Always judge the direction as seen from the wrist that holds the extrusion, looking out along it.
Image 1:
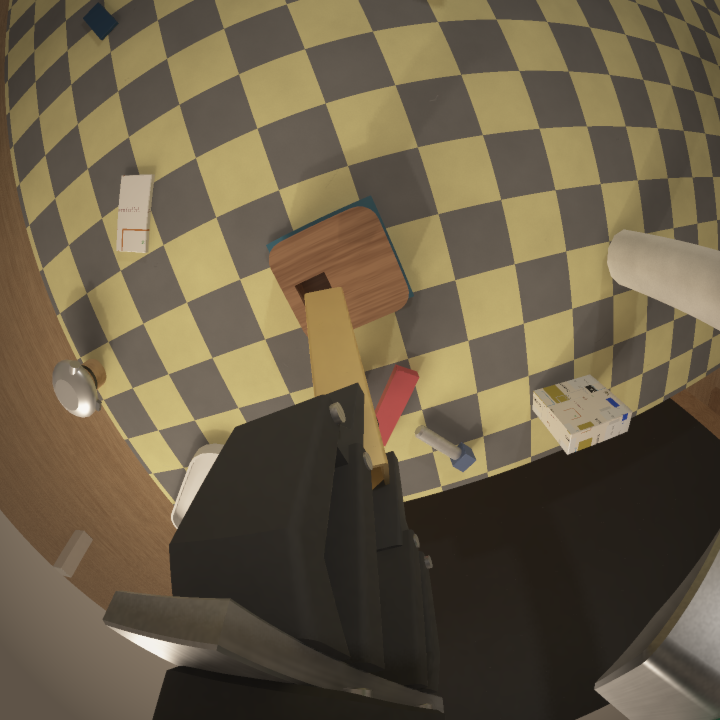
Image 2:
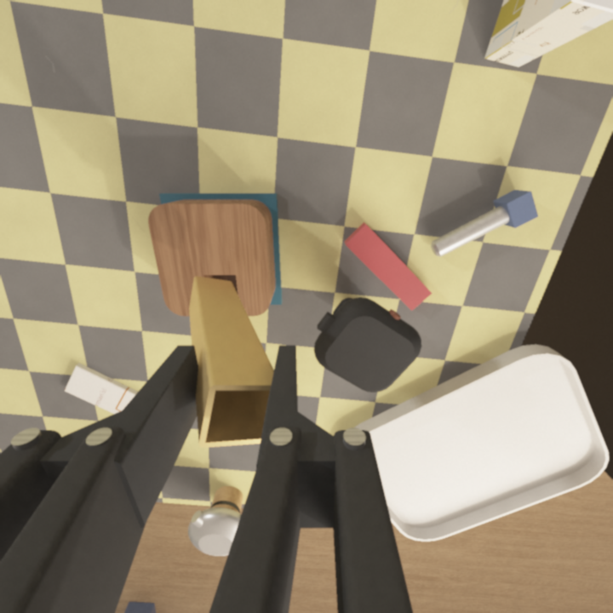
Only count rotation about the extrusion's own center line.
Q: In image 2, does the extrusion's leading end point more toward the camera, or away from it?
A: Away

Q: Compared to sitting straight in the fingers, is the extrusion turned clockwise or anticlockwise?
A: Clockwise

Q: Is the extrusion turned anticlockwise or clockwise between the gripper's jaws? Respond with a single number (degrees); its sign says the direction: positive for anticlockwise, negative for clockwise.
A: -16
